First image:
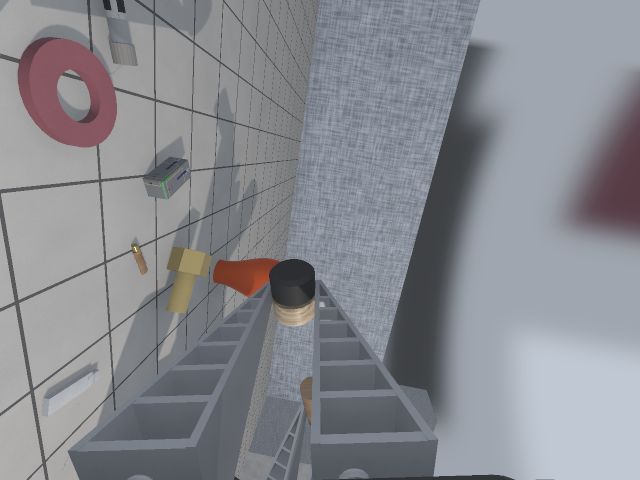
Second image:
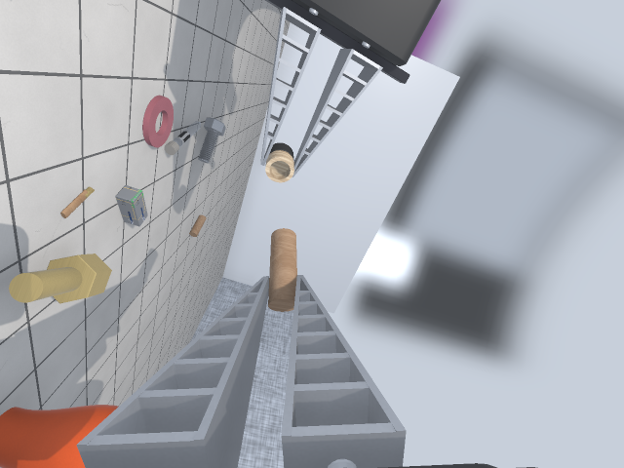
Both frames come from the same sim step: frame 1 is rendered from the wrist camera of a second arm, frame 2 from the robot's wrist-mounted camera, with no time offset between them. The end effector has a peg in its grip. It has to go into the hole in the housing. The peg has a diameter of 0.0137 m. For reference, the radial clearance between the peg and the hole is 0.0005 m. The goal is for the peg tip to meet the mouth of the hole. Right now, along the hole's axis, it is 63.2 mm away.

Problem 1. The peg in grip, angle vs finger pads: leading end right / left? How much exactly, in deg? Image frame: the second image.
left, 1°

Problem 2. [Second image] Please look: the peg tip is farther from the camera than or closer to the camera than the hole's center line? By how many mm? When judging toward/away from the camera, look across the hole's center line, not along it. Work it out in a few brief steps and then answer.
The second image: leading end at [283, 236], hole at [279, 170]
The first image: leading end at [311, 387], hole at [295, 310]
Let g be the gap along the axis, d the offset away from the second image's camera, and s the offset to the right in the second image
s ≈ 3.3 mm
In the second image it looks 35.3 mm out along the axis: 0.5 g + 0.87 d - 0.01 s = 35.3
In the first image it looks 45.2 mm out along the axis: 0.74 g - 0.59 d + 0.32 s = 45.2
Solving: g = 63.1 mm, d = 4.3 mm
Final answer: farther, 4.3 mm

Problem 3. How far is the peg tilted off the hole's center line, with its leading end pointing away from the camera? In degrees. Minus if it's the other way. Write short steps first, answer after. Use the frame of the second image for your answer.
Leading end at [283, 236]
30 mm back along its center line: [283, 285]
If it were straight, that would be at [283, 279]
The difference has a component of 6.0 px farther from the camera
At about 1.3 px/mm, that's 6.0 / 1.3 = 4.6 mm
Its back end leans asin(4.6 / 30) = 9° that way, so its leading end points closer to the camera
Final answer: -9
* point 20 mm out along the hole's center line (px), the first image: [298, 340]
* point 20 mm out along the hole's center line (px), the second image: [279, 186]
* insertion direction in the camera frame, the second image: [-0.07, -0.68, 0.73]
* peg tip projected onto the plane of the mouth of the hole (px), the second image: [284, 175]
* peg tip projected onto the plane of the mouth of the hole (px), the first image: [305, 306]

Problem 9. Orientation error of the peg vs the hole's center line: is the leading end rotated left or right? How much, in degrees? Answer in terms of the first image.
left, 4°

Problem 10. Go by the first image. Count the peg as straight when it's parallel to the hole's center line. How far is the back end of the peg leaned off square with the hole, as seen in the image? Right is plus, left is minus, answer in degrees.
4°
